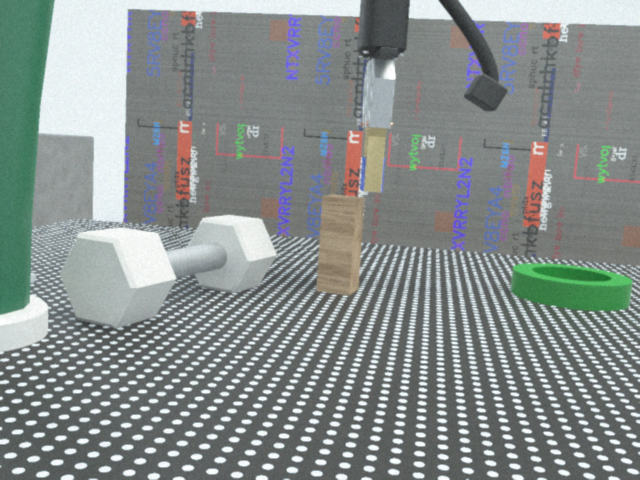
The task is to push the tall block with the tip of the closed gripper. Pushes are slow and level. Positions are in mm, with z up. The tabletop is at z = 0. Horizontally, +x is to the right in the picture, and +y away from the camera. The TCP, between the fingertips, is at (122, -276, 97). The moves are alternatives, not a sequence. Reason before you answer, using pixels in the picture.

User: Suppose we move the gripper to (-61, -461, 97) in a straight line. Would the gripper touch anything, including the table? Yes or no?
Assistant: Path of the gripper's tip: (371, 191) to (117, 193)
Height above the table: 97 mm to 97 mm
Nothing is in the way.
Answer: No

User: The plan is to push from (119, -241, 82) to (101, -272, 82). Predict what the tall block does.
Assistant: Center of mass: (340, 243)
Path: (363, 203) to (347, 205)
The push is 82 mm up, and the edge of the base is 19 mm past the center of mass.
Tipping takes table friction over about 0.2, and most tables have more.
Answer: It starts to tip over.
